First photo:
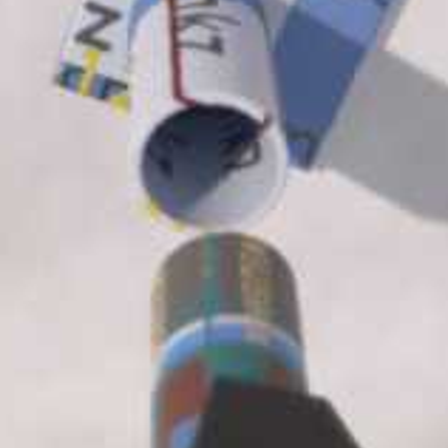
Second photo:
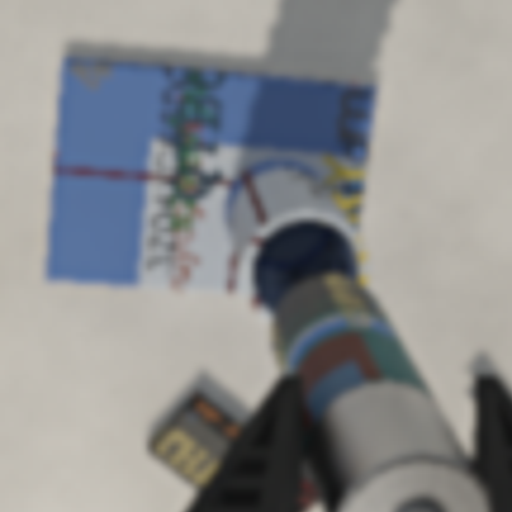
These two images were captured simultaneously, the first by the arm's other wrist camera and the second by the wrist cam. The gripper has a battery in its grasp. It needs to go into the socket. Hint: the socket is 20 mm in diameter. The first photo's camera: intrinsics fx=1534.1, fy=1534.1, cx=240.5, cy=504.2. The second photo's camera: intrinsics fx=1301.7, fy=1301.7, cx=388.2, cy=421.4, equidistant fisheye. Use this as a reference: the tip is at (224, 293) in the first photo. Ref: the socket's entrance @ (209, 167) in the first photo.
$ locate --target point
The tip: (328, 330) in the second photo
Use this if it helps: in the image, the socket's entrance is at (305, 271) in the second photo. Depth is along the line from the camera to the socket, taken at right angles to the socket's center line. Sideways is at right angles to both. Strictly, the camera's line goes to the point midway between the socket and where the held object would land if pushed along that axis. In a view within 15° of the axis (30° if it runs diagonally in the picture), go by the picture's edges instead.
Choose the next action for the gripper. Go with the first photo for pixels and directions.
Shift the battery 1 mm left and 1 mm away from the camera. Then push it straight in.
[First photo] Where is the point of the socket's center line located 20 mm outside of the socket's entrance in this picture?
(215, 239)
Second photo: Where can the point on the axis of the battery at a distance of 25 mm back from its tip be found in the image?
(355, 392)
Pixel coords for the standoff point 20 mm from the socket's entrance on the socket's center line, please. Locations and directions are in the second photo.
(320, 305)
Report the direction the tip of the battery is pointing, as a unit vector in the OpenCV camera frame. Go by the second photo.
[-0.19, -0.40, 0.90]
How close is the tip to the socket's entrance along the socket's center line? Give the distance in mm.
34 mm
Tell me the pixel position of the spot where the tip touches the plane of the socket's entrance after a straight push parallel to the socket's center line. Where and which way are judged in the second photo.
(301, 270)
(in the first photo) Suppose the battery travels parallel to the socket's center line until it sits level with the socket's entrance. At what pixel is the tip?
(213, 163)
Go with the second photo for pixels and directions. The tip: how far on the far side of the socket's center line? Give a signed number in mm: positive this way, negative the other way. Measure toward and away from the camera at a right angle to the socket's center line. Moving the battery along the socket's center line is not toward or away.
-1
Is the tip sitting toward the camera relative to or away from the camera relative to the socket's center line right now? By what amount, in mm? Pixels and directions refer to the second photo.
Toward, 1 mm
